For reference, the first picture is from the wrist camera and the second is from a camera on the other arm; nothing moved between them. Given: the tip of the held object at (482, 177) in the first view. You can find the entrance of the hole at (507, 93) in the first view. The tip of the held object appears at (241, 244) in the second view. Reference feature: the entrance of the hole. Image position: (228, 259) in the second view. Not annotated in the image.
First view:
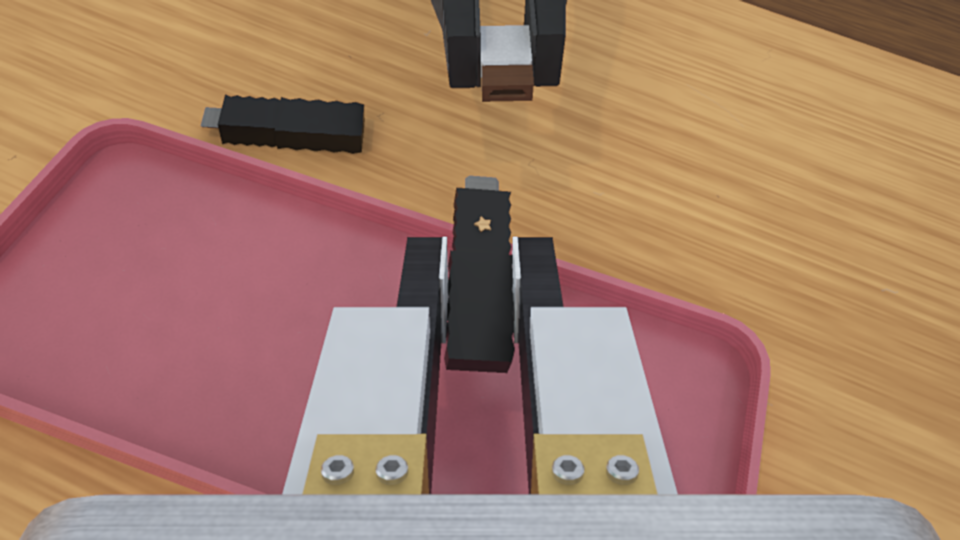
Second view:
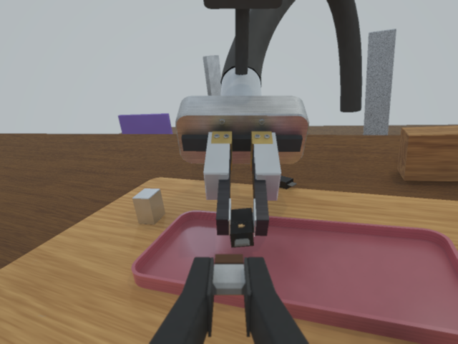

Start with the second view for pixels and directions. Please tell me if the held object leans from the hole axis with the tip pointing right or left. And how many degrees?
left, 2 deg

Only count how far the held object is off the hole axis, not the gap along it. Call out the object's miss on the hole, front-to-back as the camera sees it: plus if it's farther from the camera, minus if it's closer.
+6 mm

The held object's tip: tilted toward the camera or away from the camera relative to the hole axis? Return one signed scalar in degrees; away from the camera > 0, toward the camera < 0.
-3

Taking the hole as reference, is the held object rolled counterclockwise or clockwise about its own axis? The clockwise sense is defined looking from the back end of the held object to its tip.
clockwise

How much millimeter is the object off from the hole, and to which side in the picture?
7 mm to the right

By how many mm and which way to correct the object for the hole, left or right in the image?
7 mm left
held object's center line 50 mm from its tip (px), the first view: (478, 359)
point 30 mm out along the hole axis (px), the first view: (513, 183)
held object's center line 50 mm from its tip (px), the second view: (242, 214)
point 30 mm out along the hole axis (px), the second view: (228, 231)
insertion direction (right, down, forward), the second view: [0.00, 0.28, -0.96]
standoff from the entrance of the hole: 24 mm
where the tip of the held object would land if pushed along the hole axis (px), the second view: (243, 269)
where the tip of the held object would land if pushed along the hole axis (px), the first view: (479, 108)

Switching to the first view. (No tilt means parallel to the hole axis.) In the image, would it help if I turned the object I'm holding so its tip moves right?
No
